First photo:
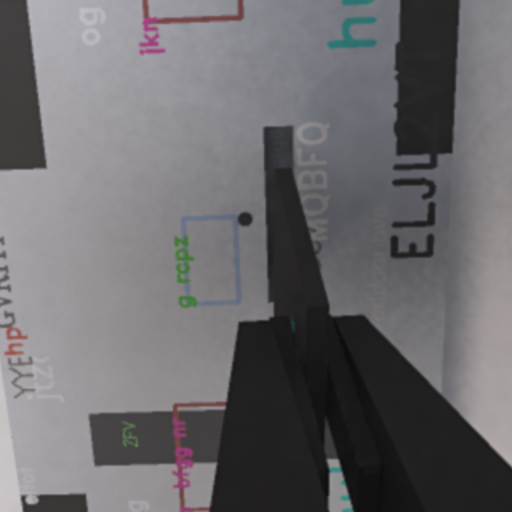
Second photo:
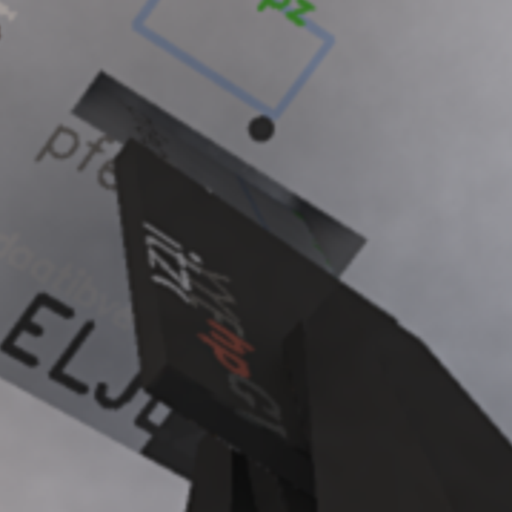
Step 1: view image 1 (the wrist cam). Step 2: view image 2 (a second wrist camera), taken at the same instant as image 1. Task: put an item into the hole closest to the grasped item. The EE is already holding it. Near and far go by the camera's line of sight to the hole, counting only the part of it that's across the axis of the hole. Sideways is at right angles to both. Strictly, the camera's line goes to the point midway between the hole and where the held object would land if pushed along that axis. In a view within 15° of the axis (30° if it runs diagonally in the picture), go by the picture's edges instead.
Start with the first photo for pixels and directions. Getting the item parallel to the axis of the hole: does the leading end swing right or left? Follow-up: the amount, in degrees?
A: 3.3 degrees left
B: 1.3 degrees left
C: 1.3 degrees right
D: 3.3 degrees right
D
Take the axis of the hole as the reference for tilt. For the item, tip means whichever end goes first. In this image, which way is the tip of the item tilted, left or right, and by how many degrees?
Left, 3.3 degrees
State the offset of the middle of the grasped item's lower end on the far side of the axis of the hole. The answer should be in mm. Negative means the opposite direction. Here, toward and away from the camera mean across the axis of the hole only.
0
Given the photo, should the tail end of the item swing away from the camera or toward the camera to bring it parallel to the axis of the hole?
Toward
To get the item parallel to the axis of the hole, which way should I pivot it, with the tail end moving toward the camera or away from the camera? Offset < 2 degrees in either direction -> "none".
Toward
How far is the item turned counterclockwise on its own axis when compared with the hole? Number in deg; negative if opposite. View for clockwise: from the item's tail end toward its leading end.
-1.4
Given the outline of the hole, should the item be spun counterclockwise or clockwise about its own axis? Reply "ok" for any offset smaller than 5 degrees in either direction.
ok
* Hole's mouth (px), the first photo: (280, 217)
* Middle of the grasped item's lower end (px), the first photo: (282, 255)
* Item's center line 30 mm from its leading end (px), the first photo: (312, 398)
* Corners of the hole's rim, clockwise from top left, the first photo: (263, 126), (293, 125), (296, 301), (268, 302)
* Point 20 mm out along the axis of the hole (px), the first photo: (286, 282)
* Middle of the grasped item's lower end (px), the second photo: (258, 240)
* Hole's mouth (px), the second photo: (223, 178)
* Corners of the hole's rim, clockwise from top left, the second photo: (100, 69), (368, 239), (338, 279), (69, 112)
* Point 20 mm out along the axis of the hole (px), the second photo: (282, 292)
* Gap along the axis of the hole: 12 mm
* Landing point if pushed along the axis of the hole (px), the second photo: (224, 175)
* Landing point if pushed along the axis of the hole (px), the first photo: (278, 218)
